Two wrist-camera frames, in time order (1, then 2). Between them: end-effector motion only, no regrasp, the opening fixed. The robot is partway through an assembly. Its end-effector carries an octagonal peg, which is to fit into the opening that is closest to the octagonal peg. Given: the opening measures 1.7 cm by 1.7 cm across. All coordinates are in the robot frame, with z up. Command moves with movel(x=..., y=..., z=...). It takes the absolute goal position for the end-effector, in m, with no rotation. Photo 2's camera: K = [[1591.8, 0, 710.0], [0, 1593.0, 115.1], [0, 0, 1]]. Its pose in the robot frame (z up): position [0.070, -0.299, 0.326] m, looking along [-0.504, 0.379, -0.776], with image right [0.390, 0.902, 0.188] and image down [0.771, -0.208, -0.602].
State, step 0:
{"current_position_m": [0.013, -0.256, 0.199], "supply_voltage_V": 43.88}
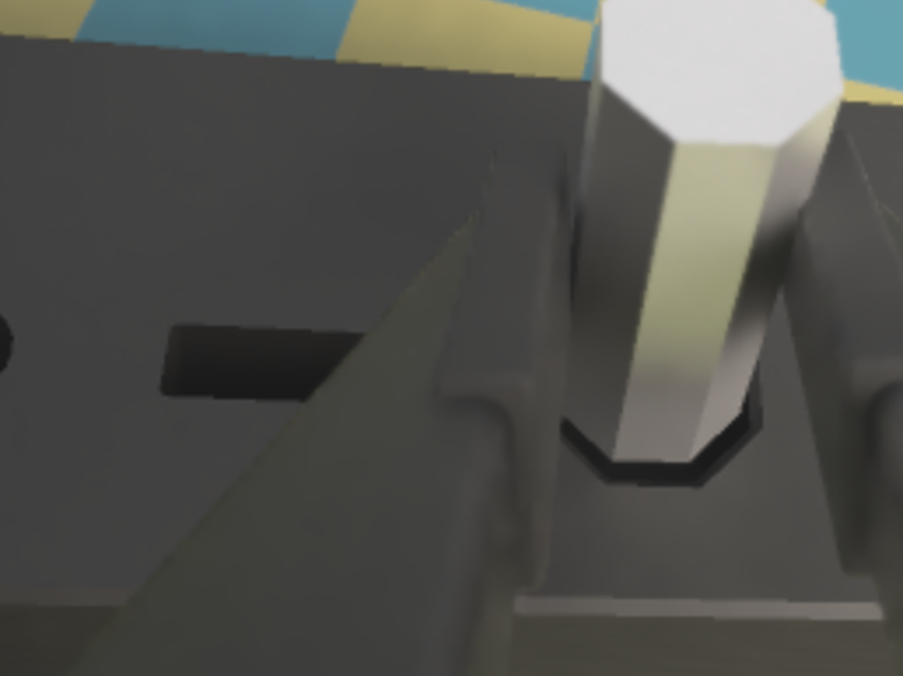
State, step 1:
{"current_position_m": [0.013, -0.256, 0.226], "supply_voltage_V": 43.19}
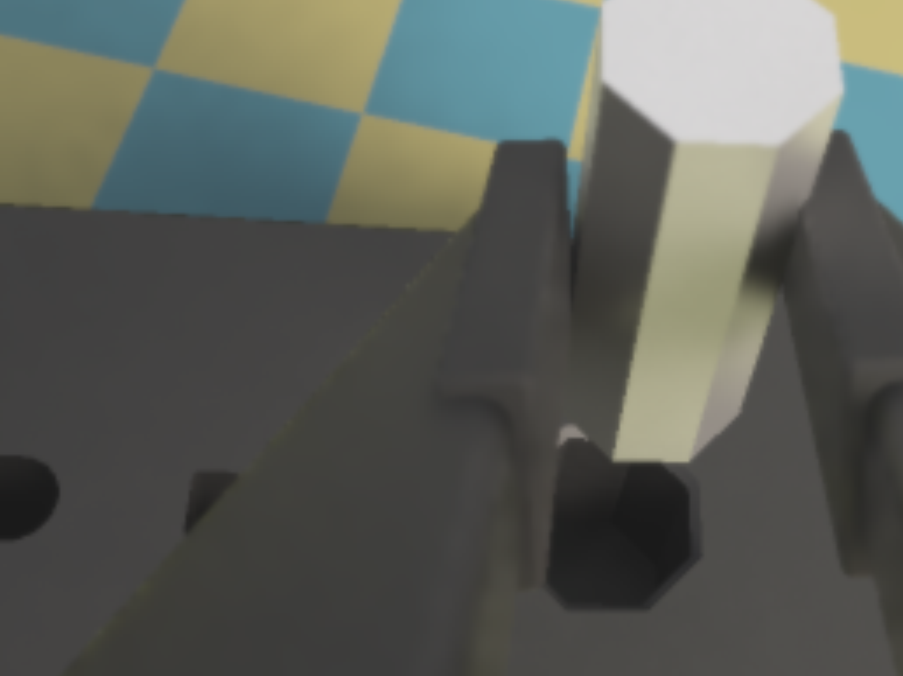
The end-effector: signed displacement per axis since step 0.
[0.000, 0.000, 0.027]
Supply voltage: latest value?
43.19 V
